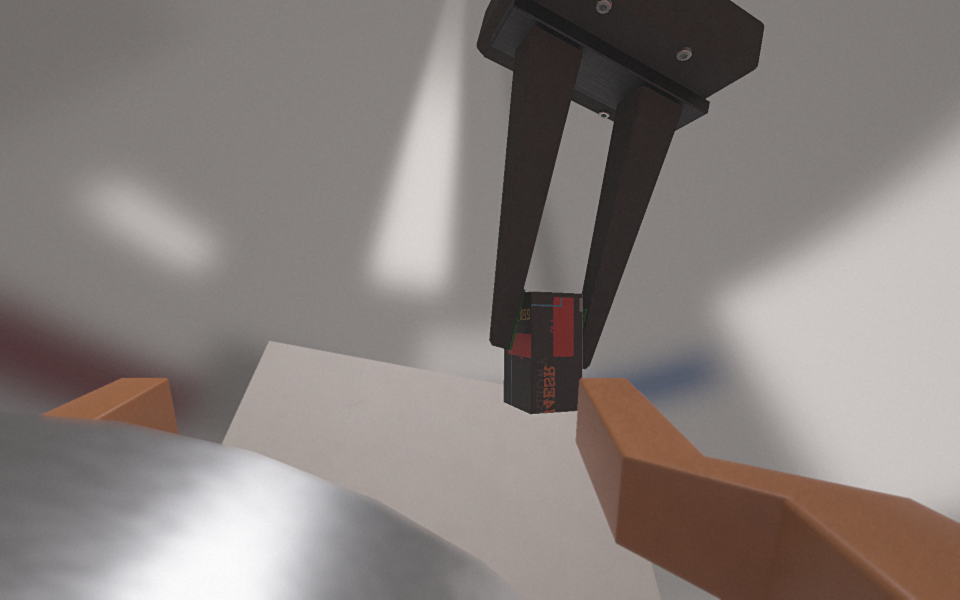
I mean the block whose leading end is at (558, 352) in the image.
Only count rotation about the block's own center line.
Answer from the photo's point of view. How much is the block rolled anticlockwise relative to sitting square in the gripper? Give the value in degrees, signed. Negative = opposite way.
+14
